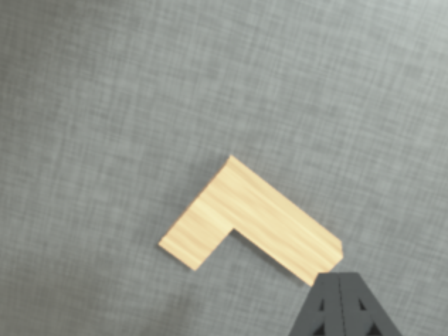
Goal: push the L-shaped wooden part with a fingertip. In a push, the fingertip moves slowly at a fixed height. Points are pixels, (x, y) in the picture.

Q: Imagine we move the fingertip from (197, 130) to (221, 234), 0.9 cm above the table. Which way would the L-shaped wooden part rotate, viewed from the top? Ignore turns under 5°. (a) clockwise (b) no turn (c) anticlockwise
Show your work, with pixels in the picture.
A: In the picture, it goes mostly down.
The center of mass is at (250, 223).
The push's line passes left of the center of mass.
Pushing down, left of the center of mass, turns it counterclockwise.
Answer: c
